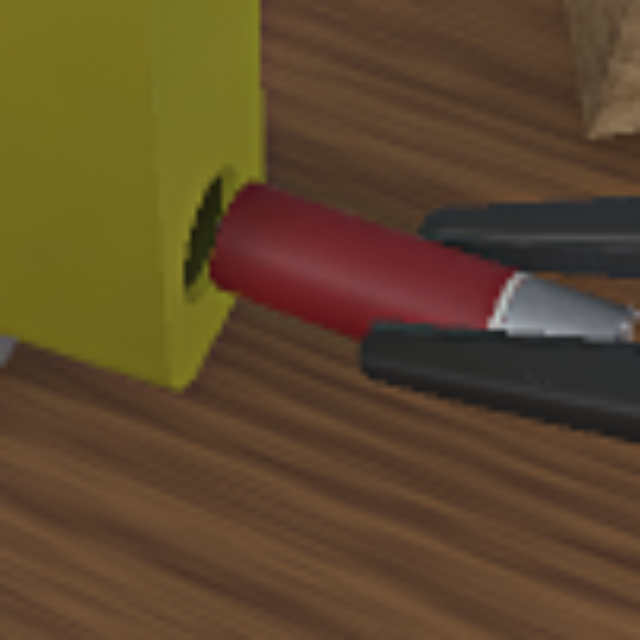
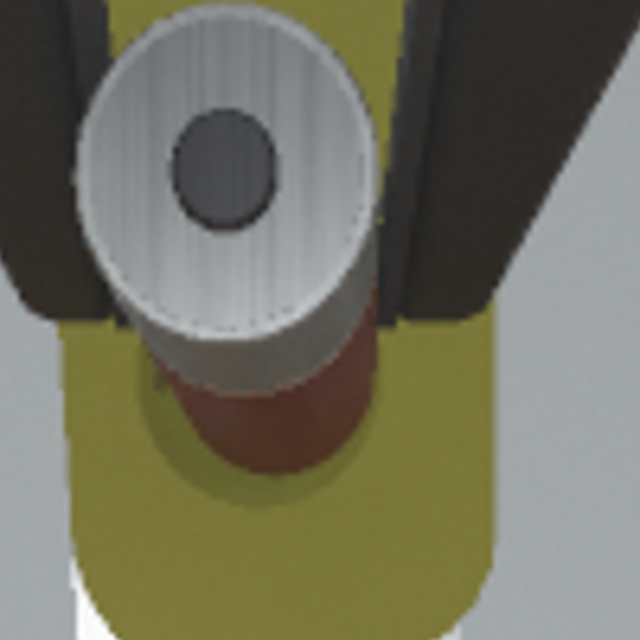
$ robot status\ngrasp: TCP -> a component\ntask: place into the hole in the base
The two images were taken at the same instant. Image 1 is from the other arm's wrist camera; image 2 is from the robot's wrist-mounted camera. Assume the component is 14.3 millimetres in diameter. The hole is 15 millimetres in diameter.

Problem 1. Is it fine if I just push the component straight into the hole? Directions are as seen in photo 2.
No. Swing the component's back end 5.1° to the right, pivoting on its leading end. Shift the component 1.2 mm to the left. Then guide it straight in.
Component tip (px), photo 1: x=233, y=233
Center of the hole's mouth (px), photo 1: x=211, y=234
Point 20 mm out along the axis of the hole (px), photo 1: x=364, y=277
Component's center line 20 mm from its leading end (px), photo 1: x=382, y=286
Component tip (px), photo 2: x=276, y=369
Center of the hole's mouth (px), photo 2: x=259, y=376
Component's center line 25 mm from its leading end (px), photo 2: x=256, y=293
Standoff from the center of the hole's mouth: 2.5 mm
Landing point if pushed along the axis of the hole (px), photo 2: x=275, y=375
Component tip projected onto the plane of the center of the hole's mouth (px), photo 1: x=214, y=228

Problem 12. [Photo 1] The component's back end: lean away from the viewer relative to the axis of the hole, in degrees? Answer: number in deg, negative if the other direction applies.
-3.3

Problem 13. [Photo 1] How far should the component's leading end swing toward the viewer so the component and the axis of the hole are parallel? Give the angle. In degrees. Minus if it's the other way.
3.3
